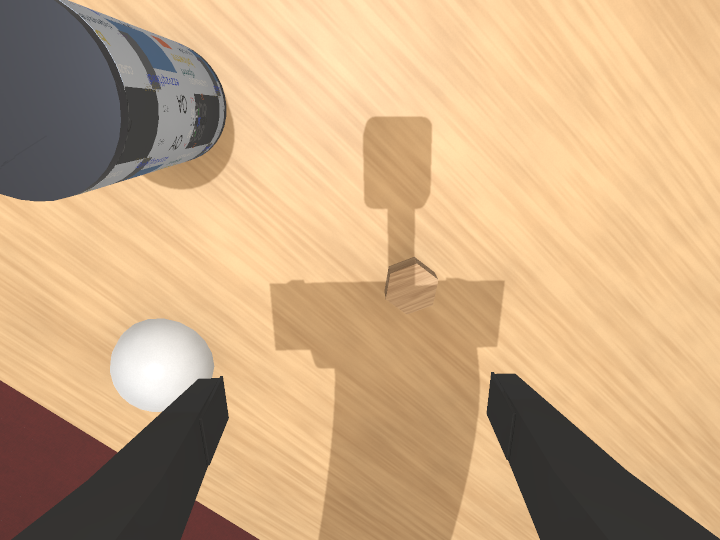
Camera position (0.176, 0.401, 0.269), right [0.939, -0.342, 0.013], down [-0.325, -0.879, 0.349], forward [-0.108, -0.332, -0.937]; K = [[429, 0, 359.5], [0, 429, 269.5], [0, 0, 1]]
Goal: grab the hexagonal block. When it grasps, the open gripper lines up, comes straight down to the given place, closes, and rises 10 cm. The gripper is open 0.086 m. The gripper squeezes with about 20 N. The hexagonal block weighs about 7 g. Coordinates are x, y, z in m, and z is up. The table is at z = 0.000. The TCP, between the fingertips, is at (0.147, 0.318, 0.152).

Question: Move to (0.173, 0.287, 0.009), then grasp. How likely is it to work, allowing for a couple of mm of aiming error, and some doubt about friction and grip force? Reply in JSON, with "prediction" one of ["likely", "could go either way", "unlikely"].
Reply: {"prediction": "likely"}

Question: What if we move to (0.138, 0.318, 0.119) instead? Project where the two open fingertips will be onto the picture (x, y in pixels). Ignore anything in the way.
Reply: (228, 352) and (443, 349)

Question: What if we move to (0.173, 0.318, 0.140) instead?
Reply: (303, 354) and (550, 350)

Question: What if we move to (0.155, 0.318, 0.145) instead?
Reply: (252, 378) and (505, 374)

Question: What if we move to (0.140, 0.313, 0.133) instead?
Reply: (230, 381) and (459, 378)
